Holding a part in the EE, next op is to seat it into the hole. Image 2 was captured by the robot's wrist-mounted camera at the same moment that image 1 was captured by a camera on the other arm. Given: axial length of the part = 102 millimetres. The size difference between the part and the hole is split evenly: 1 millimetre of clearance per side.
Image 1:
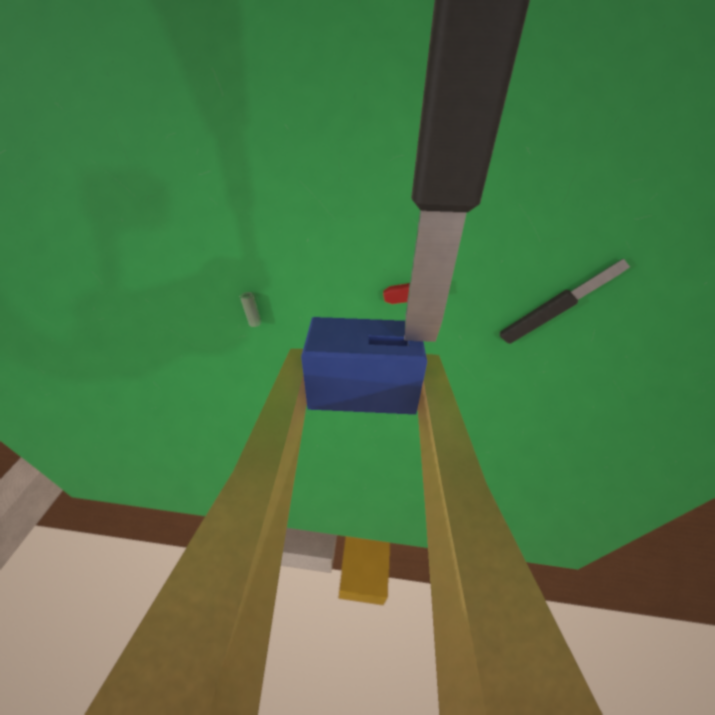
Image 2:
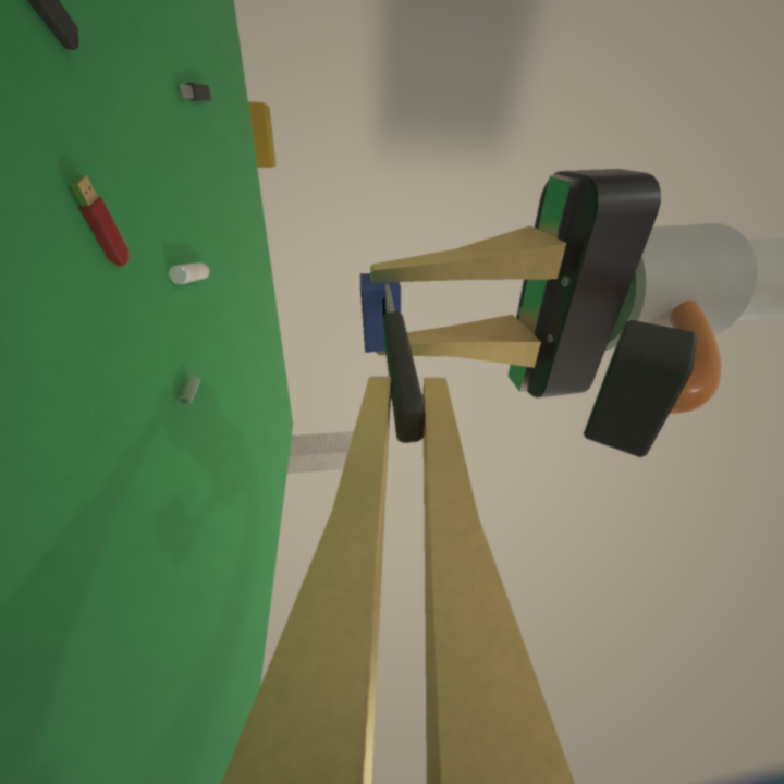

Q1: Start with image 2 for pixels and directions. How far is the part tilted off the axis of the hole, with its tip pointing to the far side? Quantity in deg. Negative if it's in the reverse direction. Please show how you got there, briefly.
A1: Tip at (387, 293)
50 mm back along its center line: (395, 340)
If it were straight, that would be at (395, 340)
The difference has a component of 0.4 px to the near side
At about 2.22 px/mm, that's 0.4 / 2.22 = 0.2 mm
Its back end leans asin(0.2 / 50) = 0° that way
Answer: 0
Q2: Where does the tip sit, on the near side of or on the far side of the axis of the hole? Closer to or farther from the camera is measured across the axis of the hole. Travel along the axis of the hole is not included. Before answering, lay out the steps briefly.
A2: Image 2: tip at (387, 293), hole at (386, 309)
Image 1: tip at (419, 340), hole at (388, 340)
Let g be the gap along the axis, d the offset away from image 2's camera, and s the offset to the right in image 2
s ≈ 1.9 mm
In image 2 it looks -7.9 mm out along the axis: 0.41 g + 0.91 d - 0.01 s = -7.9
In image 1 it looks 1.1 mm out along the axis: 0.8 g - 0.13 d - 0.58 s = 1.1
Solving: g = 1.3 mm, d = -9.2 mm
Answer: Near side
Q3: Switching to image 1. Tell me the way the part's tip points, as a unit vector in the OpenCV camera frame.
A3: [-0.02, 0.77, 0.64]
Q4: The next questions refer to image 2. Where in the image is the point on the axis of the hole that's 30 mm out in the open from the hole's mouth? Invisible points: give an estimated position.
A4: (390, 336)
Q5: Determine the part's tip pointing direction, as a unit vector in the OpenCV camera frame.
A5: [-0.08, -0.59, 0.80]
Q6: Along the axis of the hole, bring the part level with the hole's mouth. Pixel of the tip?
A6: (387, 292)
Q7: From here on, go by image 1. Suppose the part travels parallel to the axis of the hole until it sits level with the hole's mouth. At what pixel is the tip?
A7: (419, 343)
